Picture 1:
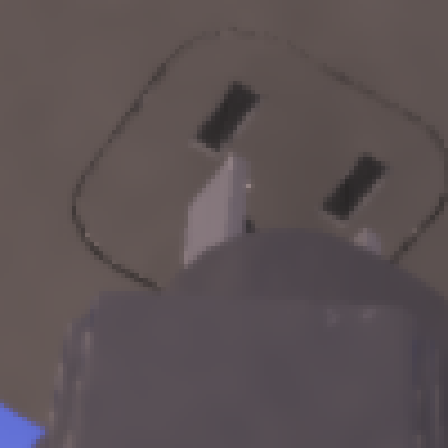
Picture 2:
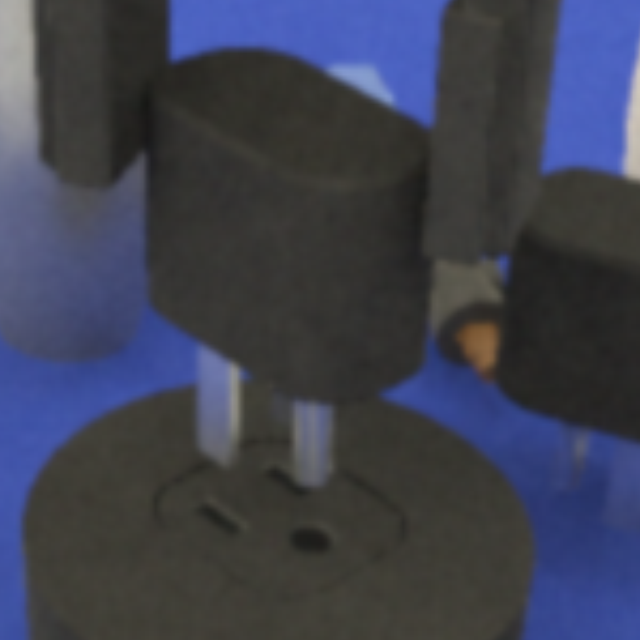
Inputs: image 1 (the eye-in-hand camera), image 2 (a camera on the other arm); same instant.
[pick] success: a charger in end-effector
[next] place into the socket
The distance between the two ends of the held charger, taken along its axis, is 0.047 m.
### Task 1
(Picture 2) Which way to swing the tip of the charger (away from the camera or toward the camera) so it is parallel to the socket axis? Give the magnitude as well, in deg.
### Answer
4.8 degrees away

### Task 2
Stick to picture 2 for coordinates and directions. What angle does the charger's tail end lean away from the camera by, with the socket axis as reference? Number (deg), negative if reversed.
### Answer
4.8

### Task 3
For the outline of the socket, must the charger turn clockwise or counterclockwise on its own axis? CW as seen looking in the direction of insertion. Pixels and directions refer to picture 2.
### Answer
Counterclockwise

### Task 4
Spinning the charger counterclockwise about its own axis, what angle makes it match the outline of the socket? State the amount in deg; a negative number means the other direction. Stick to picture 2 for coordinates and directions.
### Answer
3.0

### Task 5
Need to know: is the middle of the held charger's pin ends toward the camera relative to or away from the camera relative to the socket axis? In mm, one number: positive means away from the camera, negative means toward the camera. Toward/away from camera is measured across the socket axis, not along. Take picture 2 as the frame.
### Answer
0
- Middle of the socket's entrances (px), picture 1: (259, 195)
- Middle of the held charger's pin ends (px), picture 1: (249, 259)
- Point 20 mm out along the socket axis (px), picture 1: (229, 357)
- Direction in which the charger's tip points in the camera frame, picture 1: [-0.01, -0.49, 0.87]
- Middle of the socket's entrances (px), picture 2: (280, 515)
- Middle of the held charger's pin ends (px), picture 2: (280, 460)
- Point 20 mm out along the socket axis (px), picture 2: (286, 391)
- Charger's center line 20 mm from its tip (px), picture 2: (285, 322)
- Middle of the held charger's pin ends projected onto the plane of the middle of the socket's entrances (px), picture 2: (278, 514)
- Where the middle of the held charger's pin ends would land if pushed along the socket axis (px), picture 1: (262, 191)

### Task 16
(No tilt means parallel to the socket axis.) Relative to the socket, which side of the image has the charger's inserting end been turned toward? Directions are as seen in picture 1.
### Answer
Left

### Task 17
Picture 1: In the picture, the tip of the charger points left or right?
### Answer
left

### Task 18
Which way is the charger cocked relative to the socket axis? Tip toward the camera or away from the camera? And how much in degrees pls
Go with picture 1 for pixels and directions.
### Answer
2.3 degrees away
